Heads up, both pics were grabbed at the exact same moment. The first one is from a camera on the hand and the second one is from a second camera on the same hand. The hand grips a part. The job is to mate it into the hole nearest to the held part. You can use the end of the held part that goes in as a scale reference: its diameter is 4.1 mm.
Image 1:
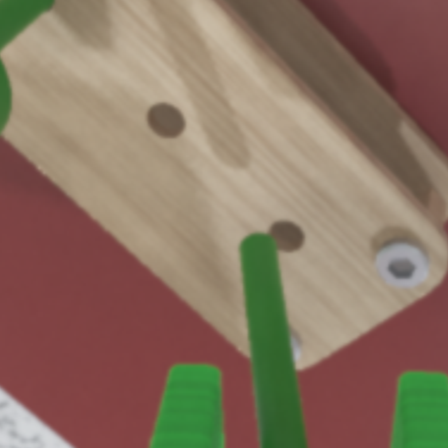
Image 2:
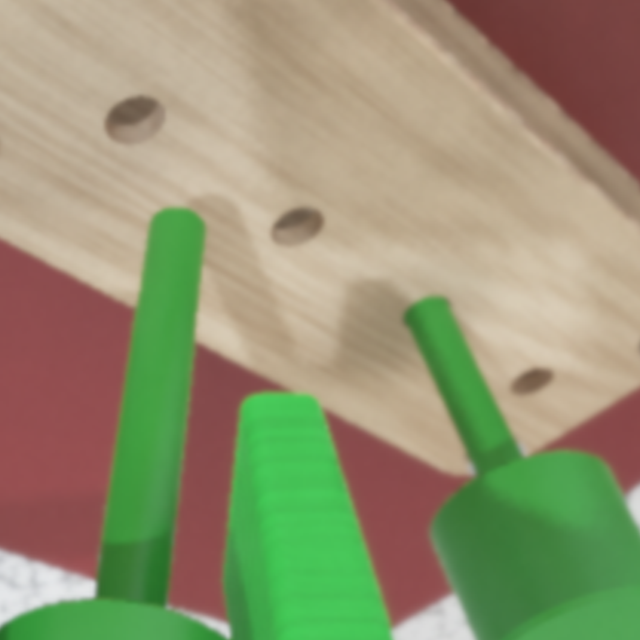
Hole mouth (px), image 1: [286, 236]
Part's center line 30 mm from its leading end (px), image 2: [131, 588]

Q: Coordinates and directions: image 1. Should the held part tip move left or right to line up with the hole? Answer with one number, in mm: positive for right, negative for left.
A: 2

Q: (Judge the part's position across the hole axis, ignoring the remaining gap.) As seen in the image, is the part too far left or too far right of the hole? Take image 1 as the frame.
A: Too far left
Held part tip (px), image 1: [257, 247]
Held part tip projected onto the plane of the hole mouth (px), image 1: [274, 209]
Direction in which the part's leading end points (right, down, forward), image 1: [-0.14, -0.57, 0.81]
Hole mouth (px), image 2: [135, 120]
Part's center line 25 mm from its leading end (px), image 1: [281, 424]

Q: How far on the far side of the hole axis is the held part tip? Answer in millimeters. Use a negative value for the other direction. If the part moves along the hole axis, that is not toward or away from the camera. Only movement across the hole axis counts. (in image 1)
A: -3

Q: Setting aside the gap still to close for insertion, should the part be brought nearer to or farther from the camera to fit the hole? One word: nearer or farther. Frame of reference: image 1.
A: farther
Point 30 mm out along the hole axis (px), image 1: [214, 419]
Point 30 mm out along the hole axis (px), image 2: [246, 457]

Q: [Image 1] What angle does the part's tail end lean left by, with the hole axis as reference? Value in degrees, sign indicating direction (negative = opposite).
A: -19

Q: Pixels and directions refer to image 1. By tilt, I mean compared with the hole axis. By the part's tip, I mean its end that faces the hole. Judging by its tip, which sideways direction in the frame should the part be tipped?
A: Right
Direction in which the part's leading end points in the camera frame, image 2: [0.13, -0.73, 0.66]
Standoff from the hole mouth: 8 mm
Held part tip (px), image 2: [177, 228]
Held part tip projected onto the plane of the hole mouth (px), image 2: [152, 155]
